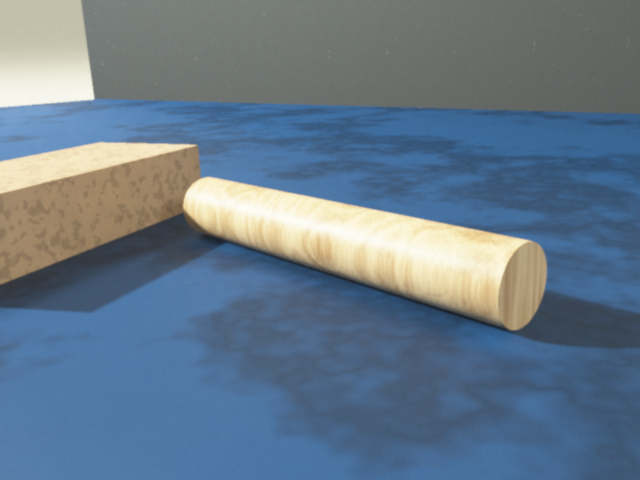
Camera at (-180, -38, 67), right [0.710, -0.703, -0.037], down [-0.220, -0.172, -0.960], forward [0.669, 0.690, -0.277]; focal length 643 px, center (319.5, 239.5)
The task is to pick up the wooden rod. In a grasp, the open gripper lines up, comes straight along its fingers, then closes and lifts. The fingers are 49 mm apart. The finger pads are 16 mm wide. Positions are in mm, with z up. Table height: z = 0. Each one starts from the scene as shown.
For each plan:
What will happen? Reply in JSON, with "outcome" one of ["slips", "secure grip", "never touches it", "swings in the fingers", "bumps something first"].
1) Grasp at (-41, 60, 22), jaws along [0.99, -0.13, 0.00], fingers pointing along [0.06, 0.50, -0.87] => {"outcome": "slips"}
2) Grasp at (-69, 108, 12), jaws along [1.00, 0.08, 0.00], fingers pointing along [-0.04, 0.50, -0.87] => {"outcome": "bumps something first"}
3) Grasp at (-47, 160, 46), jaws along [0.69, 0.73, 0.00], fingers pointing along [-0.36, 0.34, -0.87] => {"outcome": "never touches it"}
